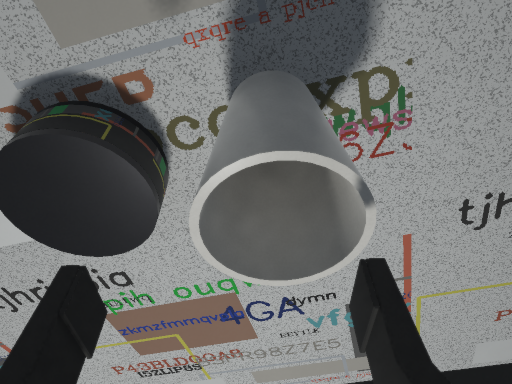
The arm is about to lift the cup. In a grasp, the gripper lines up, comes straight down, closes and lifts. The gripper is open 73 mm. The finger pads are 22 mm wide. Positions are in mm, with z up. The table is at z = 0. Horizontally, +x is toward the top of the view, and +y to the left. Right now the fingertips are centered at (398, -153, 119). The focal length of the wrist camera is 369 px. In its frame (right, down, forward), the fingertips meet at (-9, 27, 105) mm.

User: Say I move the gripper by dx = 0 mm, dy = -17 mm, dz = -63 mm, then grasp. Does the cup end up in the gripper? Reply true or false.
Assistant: true

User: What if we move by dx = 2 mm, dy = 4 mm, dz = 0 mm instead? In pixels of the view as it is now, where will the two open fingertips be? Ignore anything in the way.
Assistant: (83, 285) and (341, 280)

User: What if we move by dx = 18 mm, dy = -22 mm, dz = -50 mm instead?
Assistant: (189, 141) and (392, 136)

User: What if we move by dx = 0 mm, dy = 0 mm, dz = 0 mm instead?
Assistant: (96, 289) and (352, 283)

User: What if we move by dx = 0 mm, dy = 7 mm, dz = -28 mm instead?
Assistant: (103, 222) and (315, 217)

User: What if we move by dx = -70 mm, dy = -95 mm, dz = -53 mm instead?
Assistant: (350, 284) and (491, 281)

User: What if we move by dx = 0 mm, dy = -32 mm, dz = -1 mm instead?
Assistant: (209, 285) and (463, 279)

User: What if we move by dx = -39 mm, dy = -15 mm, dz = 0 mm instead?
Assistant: (171, 356) and (378, 352)
